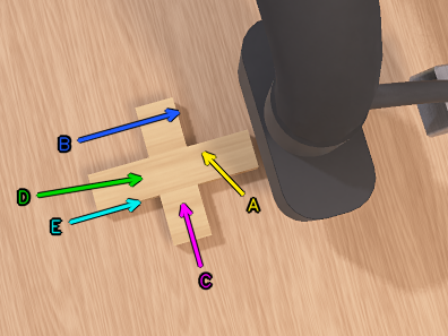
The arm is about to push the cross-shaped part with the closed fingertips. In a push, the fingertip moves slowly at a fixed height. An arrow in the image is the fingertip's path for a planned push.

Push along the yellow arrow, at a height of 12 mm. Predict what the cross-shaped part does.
It slides, and turns counterclockwise by about 20° (seen from above).
